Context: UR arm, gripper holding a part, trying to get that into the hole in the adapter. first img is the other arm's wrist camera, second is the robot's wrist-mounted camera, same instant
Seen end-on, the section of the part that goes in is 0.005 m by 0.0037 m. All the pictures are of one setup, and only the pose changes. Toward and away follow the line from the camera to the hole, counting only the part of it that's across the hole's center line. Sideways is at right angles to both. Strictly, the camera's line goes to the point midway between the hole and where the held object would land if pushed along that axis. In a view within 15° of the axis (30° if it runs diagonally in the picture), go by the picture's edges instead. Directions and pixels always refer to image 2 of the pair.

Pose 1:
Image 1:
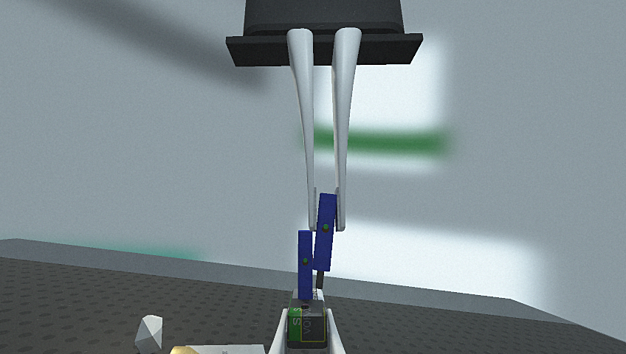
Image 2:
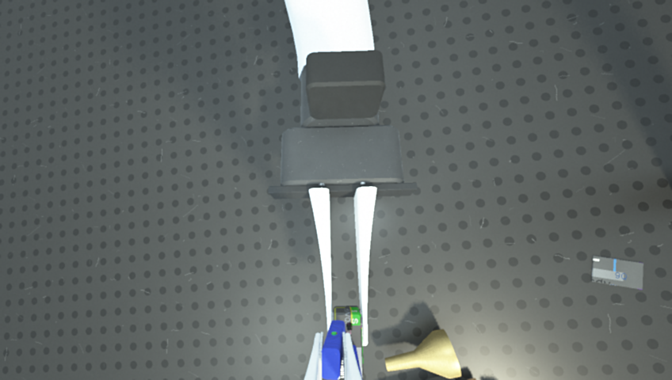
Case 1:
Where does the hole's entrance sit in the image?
x=349, y=326

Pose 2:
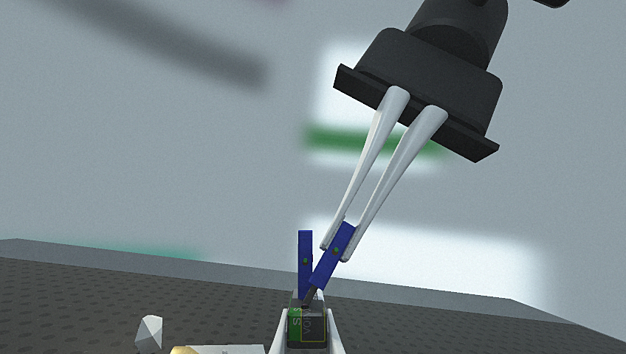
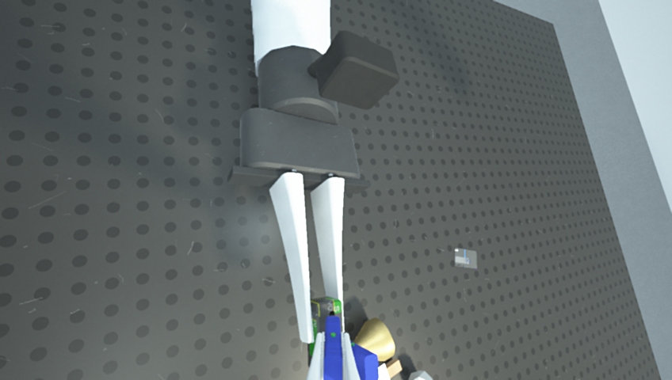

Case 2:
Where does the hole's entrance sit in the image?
x=332, y=315

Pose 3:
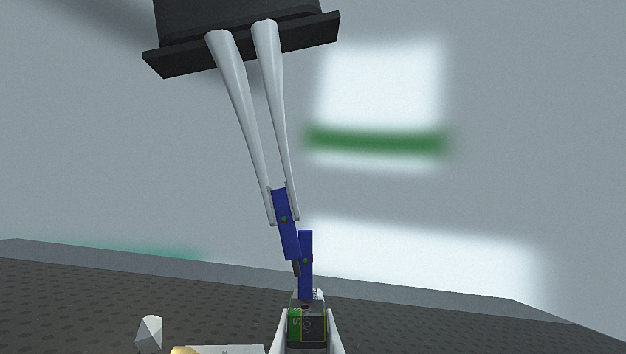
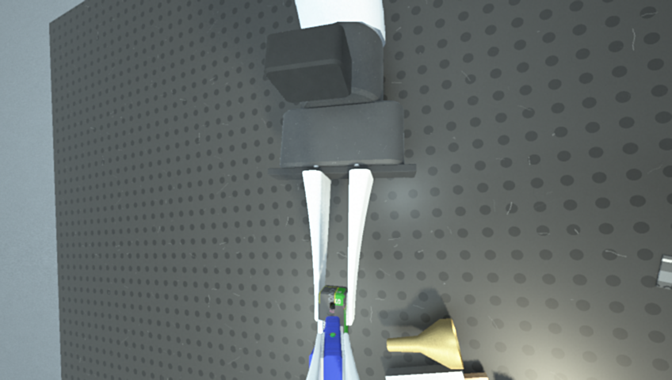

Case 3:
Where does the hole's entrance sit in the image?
x=332, y=305

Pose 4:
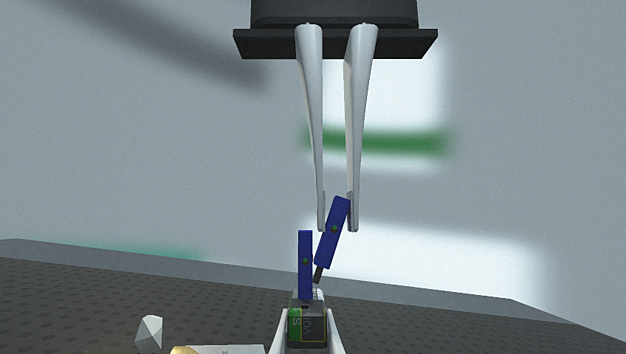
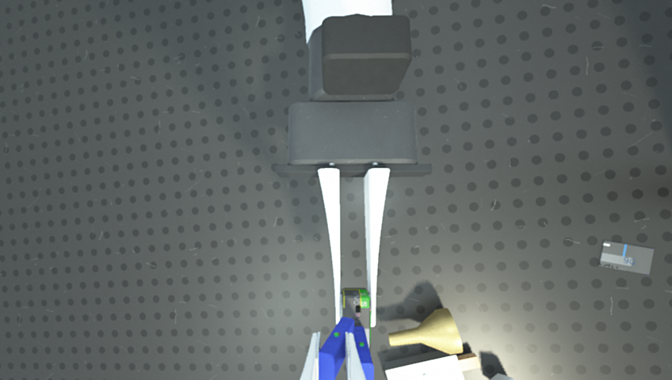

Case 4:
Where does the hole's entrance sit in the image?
x=358, y=309
